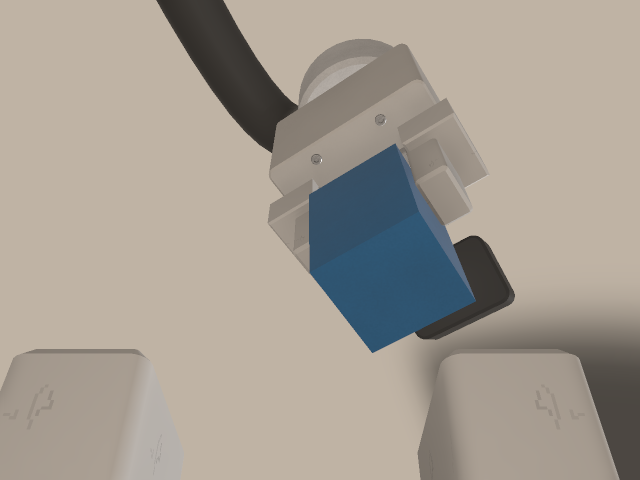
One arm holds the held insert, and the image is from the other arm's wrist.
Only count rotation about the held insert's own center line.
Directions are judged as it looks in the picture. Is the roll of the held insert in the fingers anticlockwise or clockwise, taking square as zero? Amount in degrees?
1° clockwise

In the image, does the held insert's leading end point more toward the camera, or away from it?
Toward
